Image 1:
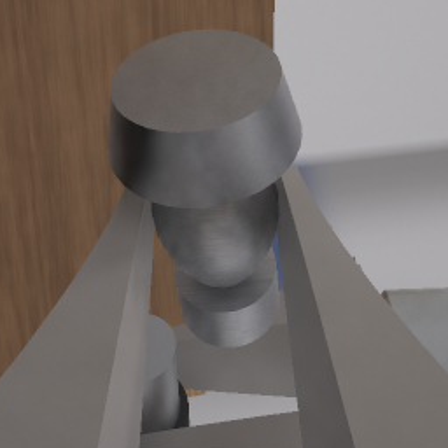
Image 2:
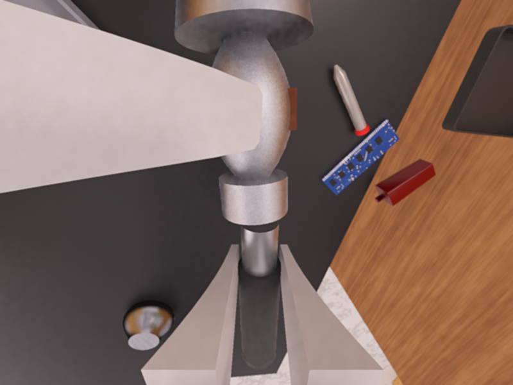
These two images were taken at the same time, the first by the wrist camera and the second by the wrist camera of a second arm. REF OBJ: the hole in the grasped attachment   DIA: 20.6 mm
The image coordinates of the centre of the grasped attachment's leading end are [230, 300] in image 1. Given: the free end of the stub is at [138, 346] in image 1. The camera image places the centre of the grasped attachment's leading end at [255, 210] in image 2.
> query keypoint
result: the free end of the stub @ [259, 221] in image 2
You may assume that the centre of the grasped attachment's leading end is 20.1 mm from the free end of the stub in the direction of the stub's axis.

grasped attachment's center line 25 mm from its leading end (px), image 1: [219, 231]
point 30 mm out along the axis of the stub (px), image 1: [130, 267]
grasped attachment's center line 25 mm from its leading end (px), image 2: [251, 141]
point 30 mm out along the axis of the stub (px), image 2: [260, 164]
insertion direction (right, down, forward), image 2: [0.00, 0.89, 0.45]
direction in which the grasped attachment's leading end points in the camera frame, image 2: [0.05, 0.93, 0.36]
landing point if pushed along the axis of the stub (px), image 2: [255, 252]
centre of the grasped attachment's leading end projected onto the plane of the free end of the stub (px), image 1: [229, 352]

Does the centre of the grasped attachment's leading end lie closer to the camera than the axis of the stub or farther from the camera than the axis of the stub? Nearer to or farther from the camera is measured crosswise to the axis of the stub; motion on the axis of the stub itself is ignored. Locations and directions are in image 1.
closer

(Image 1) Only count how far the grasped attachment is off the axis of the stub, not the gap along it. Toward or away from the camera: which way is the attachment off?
Toward the camera

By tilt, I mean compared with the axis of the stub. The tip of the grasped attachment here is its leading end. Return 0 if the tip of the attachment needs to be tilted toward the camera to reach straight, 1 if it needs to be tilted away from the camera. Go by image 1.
0

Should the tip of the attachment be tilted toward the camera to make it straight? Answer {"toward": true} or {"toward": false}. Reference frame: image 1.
{"toward": true}

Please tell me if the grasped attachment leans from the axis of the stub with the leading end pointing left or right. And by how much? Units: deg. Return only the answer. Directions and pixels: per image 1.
6 degrees right

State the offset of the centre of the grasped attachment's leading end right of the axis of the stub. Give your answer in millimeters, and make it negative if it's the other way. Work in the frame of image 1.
23.5

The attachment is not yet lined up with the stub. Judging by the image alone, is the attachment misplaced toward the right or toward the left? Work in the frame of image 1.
Toward the right

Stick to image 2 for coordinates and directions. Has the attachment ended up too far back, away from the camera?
No

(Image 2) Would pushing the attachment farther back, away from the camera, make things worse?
No
